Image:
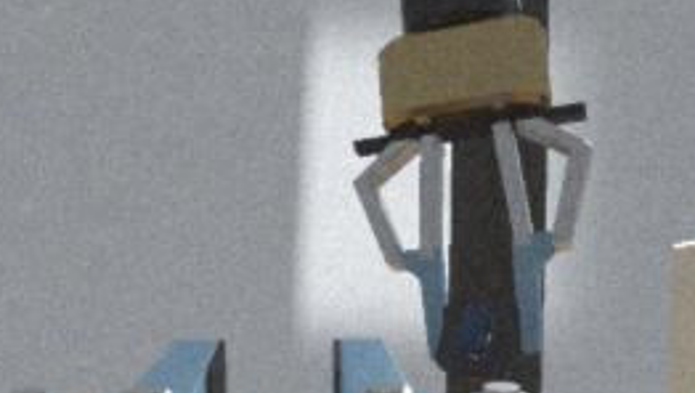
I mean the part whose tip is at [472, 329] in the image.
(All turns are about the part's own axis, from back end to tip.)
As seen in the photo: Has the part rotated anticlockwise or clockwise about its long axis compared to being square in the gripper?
Clockwise
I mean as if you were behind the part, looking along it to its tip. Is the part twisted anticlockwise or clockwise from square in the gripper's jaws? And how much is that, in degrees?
17° anticlockwise
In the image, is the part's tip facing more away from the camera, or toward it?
Toward
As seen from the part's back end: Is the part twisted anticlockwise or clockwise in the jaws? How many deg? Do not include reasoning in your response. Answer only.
17° anticlockwise
